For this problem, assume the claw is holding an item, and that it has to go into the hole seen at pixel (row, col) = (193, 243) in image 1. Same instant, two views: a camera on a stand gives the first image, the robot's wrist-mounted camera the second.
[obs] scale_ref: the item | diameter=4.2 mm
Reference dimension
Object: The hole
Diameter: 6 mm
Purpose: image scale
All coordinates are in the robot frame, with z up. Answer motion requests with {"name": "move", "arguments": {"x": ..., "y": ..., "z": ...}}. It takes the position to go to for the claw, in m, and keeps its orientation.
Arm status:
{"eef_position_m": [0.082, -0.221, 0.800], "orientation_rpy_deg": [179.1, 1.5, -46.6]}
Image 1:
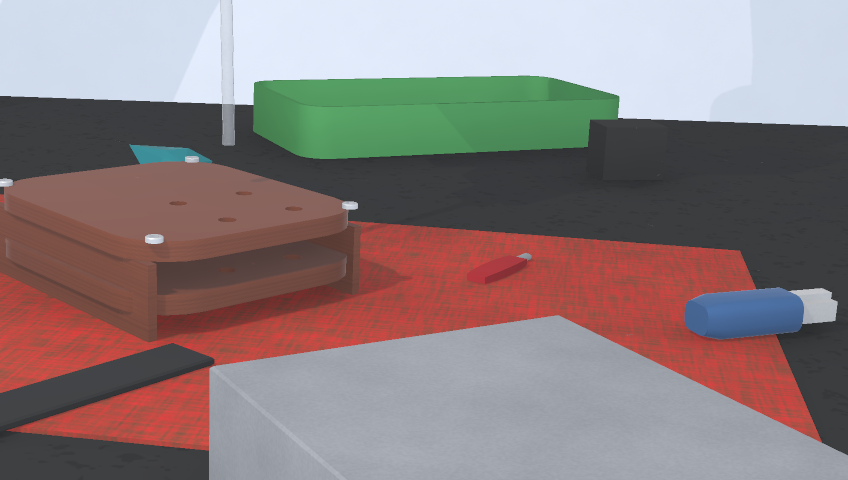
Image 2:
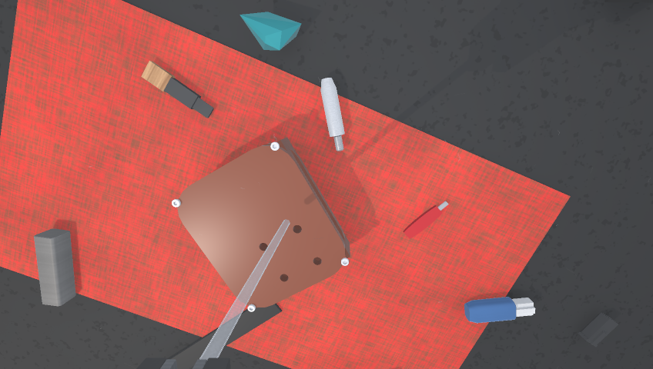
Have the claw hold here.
{"name": "move", "arguments": {"x": 0.082, "y": -0.221, "z": 0.800}}
